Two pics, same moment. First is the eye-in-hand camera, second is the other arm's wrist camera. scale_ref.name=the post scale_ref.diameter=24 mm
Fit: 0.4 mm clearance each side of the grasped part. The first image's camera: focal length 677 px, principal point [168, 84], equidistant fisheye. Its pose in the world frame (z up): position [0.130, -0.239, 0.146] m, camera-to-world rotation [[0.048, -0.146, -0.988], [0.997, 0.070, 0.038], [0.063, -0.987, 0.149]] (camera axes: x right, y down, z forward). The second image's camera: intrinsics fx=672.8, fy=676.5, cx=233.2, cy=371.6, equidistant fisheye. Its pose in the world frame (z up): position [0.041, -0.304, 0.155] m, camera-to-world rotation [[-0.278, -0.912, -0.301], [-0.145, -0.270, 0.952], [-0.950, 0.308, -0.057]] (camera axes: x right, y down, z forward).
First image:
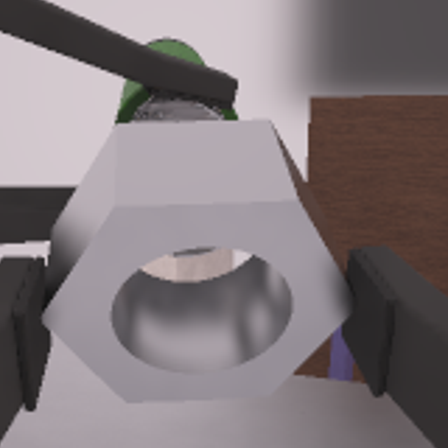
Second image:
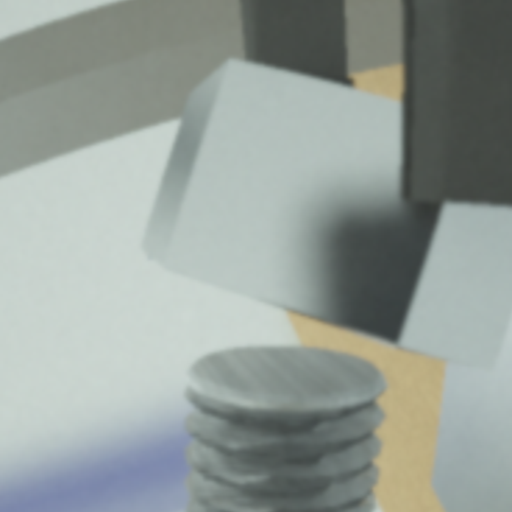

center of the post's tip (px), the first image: [187, 196]
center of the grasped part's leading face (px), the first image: [191, 225]
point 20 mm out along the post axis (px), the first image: [195, 240]
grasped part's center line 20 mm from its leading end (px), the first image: [202, 314]
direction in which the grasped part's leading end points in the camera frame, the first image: [-0.05, -0.44, 0.90]
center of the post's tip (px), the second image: [286, 366]
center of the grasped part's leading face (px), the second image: [309, 307]
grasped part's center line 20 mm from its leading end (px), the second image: [362, 142]
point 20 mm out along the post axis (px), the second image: [290, 191]
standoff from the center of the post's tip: 6.9 mm
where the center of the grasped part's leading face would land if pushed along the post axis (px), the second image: [307, 365]
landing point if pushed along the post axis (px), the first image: [188, 210]
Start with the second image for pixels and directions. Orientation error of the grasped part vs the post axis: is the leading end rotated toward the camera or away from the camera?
toward
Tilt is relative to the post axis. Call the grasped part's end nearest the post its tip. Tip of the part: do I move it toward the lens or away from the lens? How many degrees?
Away from the lens, 7°
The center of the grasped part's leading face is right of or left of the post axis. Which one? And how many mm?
right, 2.4 mm
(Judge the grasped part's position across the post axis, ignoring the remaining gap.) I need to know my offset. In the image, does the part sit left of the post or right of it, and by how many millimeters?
Right of it, 2.4 mm
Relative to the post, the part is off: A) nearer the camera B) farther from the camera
B
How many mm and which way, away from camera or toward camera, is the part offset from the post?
1.0 mm away from the camera.
